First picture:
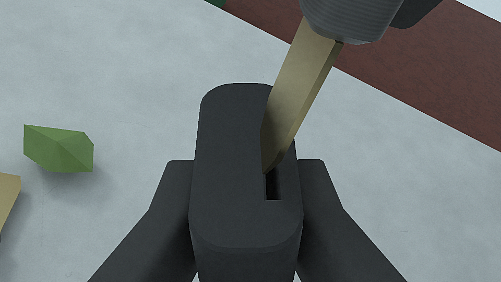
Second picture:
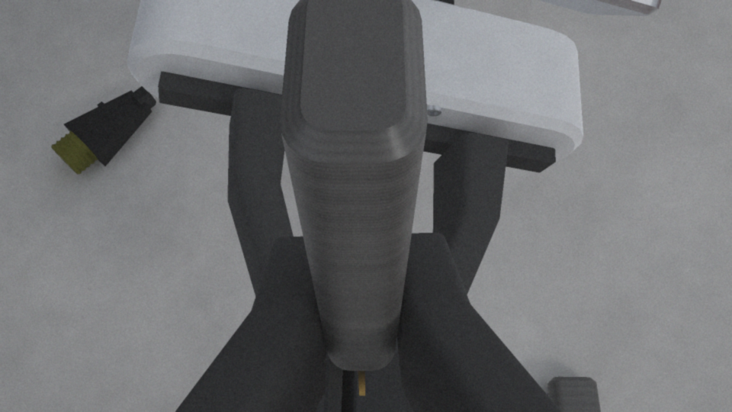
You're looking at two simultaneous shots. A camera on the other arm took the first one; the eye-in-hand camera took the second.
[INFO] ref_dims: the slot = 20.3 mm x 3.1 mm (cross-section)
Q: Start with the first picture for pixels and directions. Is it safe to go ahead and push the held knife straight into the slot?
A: Not yet. Swing the held knife's rear end 17° left, pivoting on its tip. Shift the held knife 2 mm right and 1 mm to the far side. Then guide it straight in.

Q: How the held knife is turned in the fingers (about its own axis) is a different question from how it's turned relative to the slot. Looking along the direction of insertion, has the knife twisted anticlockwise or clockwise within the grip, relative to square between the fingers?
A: clockwise

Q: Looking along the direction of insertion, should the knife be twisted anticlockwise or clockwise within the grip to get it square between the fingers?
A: anticlockwise
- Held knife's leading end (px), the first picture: (262, 152)
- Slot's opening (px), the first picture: (271, 162)
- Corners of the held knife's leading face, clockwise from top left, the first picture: (259, 131), (262, 132), (265, 174), (262, 174)
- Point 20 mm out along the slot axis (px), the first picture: (275, 92)
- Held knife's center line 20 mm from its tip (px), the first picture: (295, 81)
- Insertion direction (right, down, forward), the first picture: [0.00, 0.70, 0.71]
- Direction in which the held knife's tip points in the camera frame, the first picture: [-0.29, 0.67, 0.68]
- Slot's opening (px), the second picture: (349, 371)
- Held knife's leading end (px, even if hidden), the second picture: (362, 364)
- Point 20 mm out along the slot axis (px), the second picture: (372, 351)
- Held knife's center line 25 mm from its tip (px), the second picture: (361, 334)
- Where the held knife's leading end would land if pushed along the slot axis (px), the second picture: (357, 368)
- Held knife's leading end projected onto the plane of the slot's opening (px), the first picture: (261, 165)

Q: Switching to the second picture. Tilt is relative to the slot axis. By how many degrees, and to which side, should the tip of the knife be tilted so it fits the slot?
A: 17° to the left
